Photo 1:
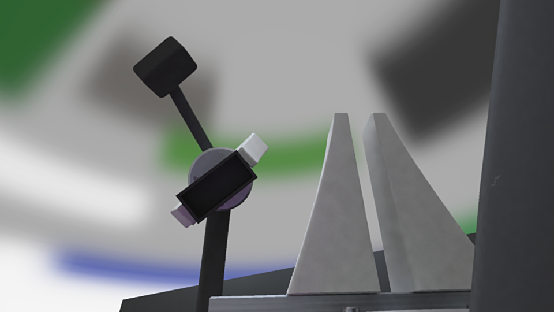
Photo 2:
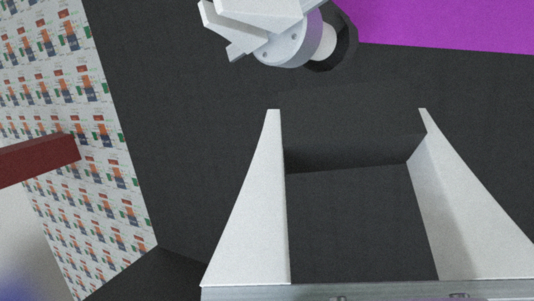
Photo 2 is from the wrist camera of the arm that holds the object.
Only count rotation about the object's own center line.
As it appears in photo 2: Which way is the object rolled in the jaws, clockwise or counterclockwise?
Counterclockwise
